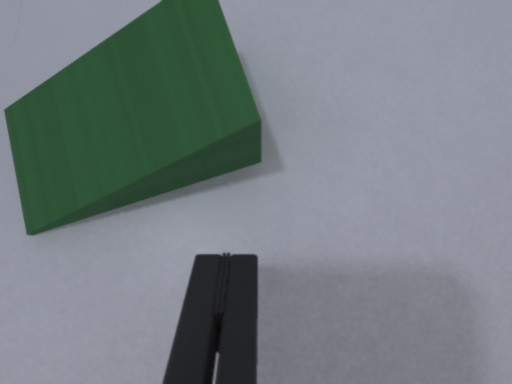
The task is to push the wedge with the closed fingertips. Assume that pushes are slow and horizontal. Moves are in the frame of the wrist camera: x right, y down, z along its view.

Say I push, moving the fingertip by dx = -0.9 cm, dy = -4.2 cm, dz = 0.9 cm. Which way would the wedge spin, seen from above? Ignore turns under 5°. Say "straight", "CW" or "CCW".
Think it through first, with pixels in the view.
The push goes from (227, 272) to (201, 136).
In the view, it goes mostly up.
The center of mass is at (153, 112). Projected to the push's height, it's at (145, 100).
The push's line passes right of the center of mass.
Pushing up, right of the center of mass, turns it counterclockwise.
Answer: CCW

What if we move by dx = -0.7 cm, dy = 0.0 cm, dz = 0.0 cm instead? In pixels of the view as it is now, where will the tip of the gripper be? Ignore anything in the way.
(205, 272)
